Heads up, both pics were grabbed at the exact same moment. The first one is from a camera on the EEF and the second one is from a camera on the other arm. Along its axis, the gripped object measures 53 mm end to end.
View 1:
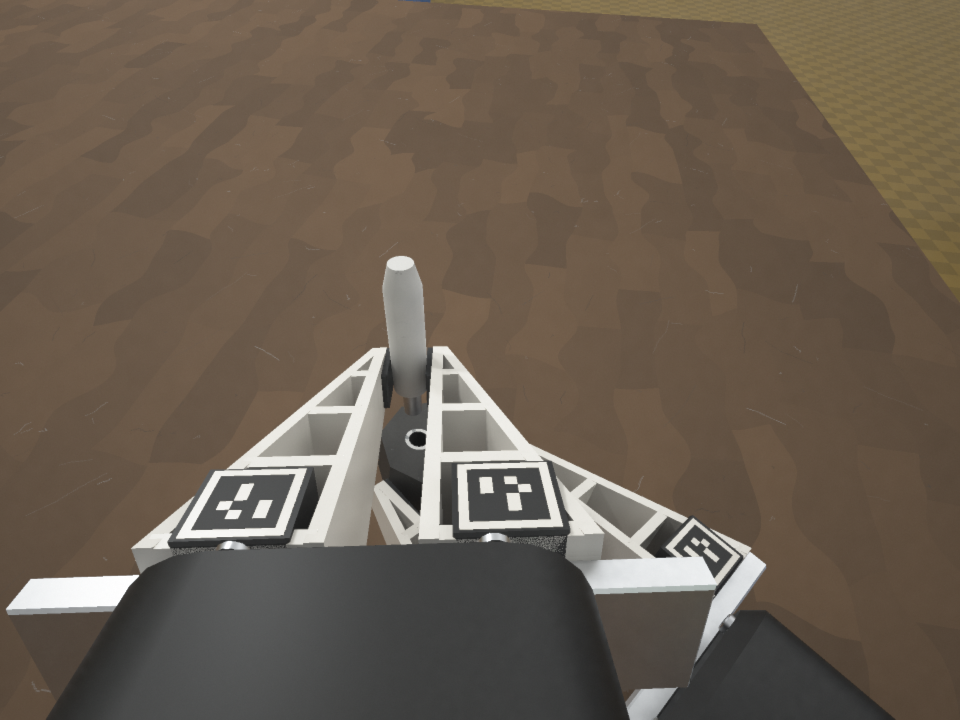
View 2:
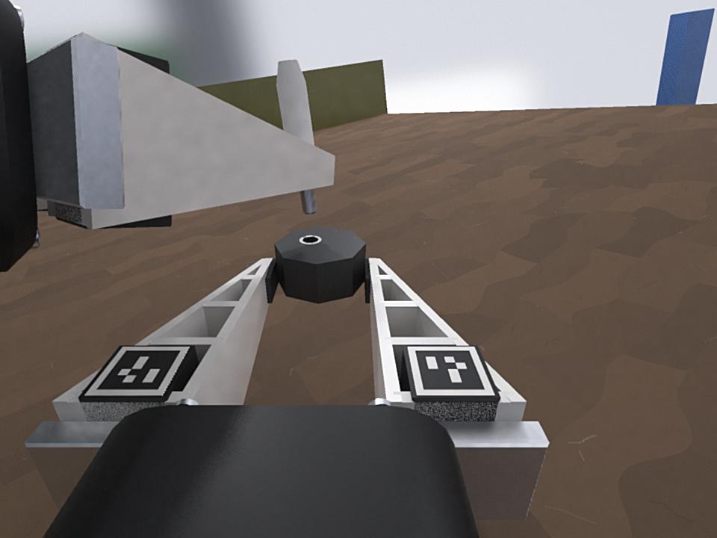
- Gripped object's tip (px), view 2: (310, 213)
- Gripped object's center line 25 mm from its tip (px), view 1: (408, 349)
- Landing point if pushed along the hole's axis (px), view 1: (411, 431)
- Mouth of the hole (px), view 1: (418, 439)
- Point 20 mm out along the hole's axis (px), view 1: (424, 394)
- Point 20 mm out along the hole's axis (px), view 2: (307, 189)
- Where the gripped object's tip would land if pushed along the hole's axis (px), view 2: (311, 235)
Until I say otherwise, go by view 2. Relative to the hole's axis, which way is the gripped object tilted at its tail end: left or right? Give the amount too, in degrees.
Left, 6°
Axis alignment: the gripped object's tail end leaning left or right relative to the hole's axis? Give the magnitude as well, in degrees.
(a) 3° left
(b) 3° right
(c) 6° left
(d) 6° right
c
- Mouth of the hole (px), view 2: (310, 239)
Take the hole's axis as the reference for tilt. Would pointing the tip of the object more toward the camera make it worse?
Yes
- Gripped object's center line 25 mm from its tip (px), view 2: (300, 145)
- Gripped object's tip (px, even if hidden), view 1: (413, 411)
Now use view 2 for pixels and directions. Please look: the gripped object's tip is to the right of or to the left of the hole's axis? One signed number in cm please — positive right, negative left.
+0.04
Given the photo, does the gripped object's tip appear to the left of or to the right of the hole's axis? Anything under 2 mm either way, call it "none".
none
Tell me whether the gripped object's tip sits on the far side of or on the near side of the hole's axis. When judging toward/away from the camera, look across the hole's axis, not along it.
Far side
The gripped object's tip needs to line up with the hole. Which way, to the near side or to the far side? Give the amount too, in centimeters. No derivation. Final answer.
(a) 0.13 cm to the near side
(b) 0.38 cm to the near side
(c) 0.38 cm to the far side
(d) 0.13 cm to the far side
b
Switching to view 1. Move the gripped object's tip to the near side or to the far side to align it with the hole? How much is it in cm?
Near side, 0.28 cm
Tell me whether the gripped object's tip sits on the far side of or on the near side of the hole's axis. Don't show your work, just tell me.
Far side
